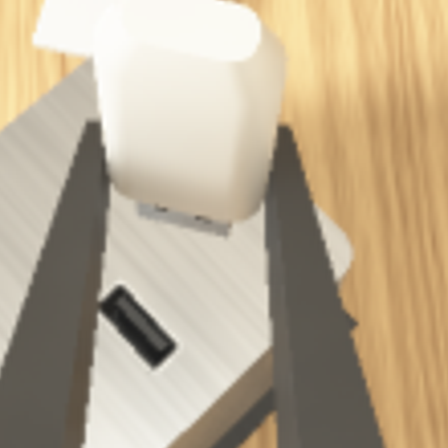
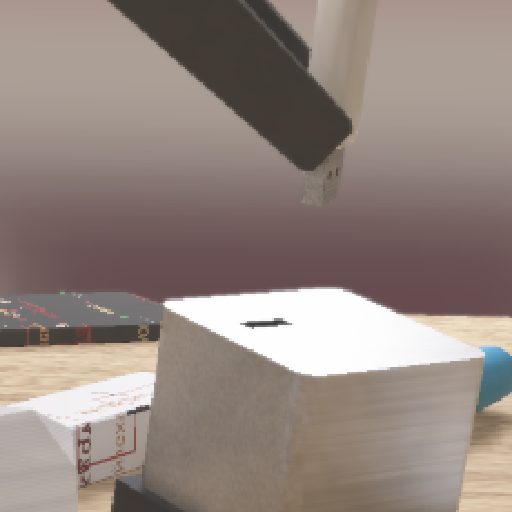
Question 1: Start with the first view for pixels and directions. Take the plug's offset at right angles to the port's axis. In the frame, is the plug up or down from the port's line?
It's up from the line in the frame.
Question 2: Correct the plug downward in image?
Yes
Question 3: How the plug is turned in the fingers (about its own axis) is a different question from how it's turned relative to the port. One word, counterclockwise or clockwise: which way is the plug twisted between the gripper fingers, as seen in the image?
clockwise
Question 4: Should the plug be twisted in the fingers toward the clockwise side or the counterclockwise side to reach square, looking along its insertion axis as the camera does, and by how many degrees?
the counterclockwise side, 12 degrees
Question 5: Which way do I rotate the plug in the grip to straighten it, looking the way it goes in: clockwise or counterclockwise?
counterclockwise
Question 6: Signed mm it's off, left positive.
-6.8 mm
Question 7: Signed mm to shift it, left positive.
6.8 mm
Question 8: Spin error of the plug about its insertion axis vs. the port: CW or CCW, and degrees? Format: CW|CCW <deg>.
CCW 33
